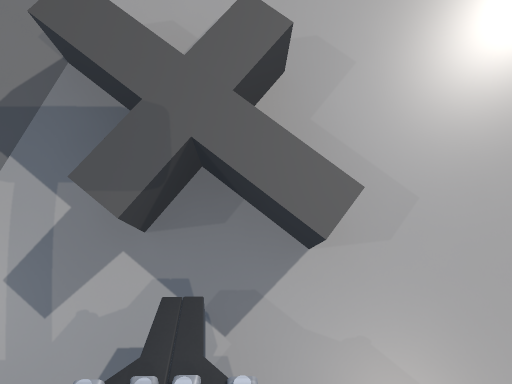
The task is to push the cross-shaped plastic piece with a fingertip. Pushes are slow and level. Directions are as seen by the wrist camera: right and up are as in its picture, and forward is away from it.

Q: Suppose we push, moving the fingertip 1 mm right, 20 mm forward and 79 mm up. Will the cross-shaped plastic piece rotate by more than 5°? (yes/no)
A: no

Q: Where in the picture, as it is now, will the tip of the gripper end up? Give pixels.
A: [197, 91]
